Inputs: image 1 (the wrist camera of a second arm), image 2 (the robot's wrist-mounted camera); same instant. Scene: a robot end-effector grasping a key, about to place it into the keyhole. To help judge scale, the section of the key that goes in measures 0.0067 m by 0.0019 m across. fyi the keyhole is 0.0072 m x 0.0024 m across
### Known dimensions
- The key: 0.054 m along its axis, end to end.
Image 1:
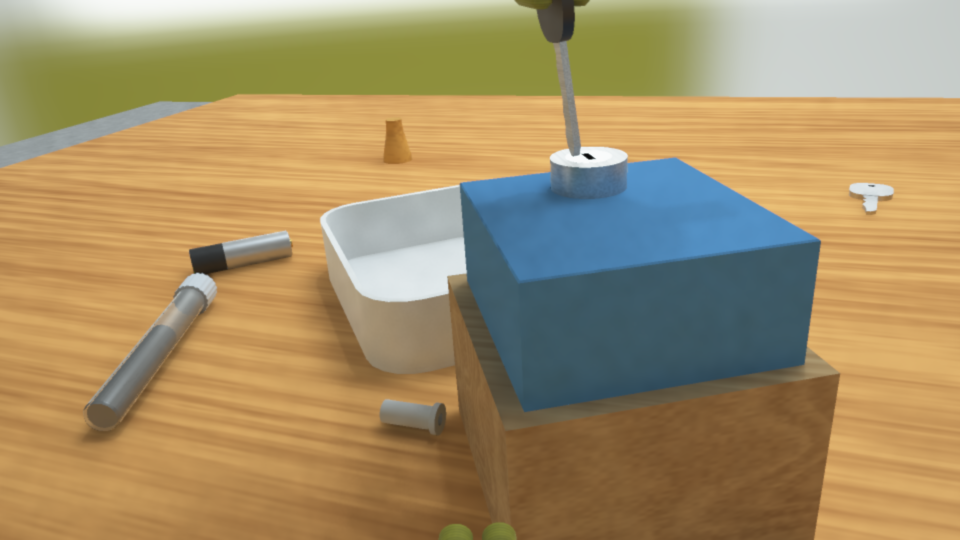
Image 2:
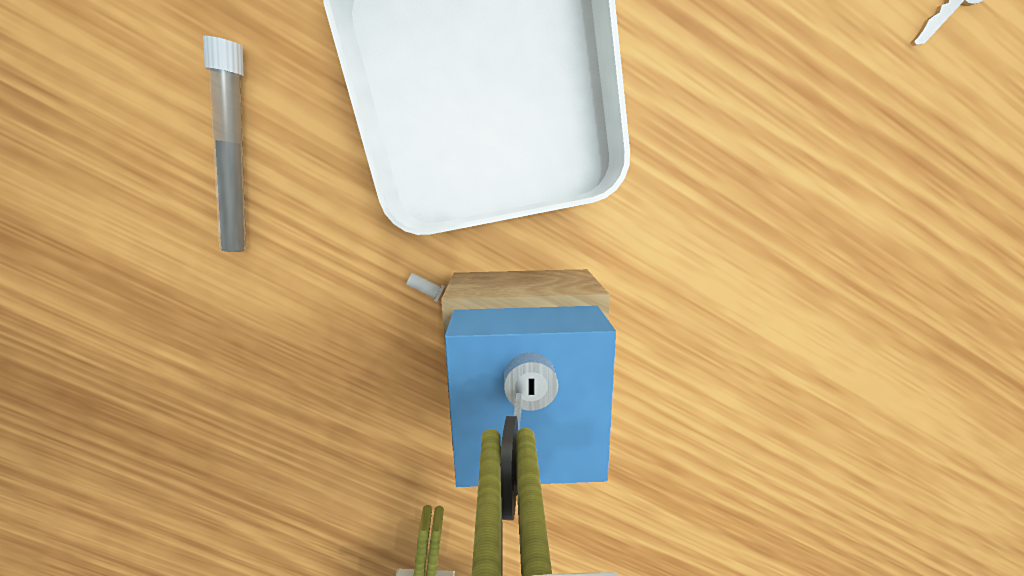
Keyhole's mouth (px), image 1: (588, 156)
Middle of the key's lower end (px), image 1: (575, 155)
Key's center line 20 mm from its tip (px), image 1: (564, 80)
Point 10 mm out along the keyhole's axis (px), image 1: (588, 120)
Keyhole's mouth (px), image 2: (531, 386)
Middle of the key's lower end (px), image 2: (519, 396)
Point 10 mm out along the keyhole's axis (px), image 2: (533, 401)
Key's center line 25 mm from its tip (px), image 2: (514, 431)
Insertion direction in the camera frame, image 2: [-0.03, -0.28, 0.96]
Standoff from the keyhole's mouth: 0.2 cm
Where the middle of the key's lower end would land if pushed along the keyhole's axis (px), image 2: (519, 394)
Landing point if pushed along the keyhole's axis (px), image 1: (575, 161)
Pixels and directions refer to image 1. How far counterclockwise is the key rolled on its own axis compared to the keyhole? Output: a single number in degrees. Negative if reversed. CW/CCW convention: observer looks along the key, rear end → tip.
0.0
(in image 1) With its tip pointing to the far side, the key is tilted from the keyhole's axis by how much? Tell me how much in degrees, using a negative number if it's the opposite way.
-2.8
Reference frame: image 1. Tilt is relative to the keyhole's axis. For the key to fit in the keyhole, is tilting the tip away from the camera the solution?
Yes
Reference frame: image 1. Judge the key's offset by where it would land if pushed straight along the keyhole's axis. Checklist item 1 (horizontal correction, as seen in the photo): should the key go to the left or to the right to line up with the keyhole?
Right
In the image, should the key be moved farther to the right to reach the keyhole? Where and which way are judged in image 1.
Yes
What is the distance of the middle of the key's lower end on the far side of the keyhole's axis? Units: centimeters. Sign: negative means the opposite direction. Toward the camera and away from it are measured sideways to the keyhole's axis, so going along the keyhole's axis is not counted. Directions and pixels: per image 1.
-0.4
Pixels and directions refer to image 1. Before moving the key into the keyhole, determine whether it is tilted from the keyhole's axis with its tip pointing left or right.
Right
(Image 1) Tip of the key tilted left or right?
Right
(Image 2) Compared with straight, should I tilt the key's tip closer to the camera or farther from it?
Closer to the camera.
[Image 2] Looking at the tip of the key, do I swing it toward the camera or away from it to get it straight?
Toward
